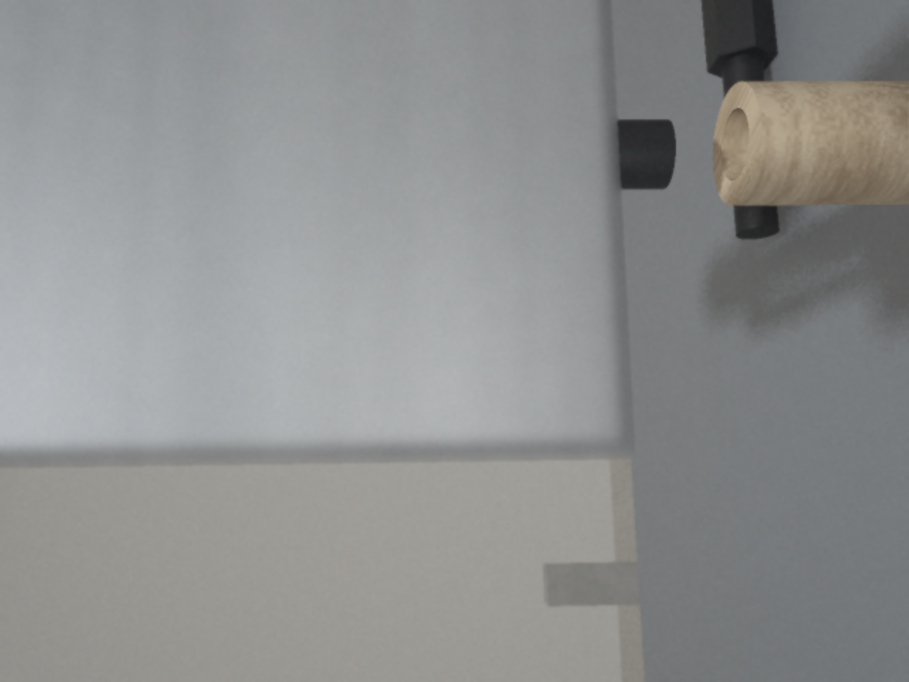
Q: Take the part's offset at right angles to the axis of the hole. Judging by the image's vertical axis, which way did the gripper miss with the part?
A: Down
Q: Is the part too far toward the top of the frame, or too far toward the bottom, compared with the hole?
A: Too far toward the bottom
